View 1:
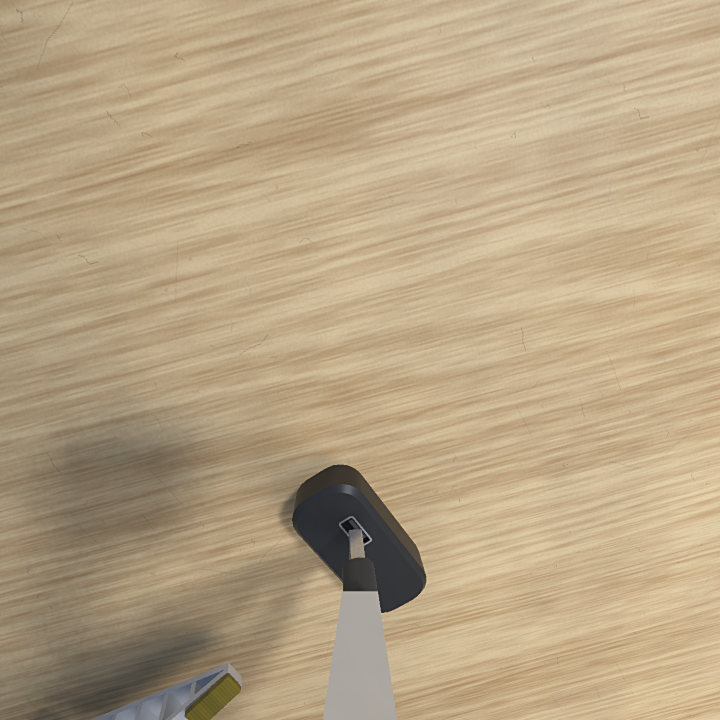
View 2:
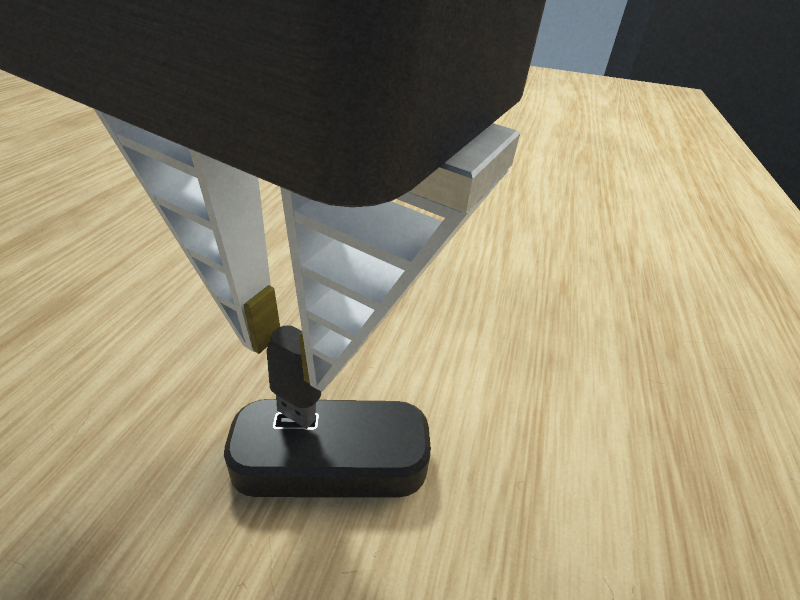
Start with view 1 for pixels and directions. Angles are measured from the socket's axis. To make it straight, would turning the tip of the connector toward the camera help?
No
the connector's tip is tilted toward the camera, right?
yes
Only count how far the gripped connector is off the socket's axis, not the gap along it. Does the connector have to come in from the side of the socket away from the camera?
Yes
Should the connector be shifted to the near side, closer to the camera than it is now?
Yes
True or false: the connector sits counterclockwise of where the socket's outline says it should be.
False.
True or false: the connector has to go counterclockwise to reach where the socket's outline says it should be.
True.
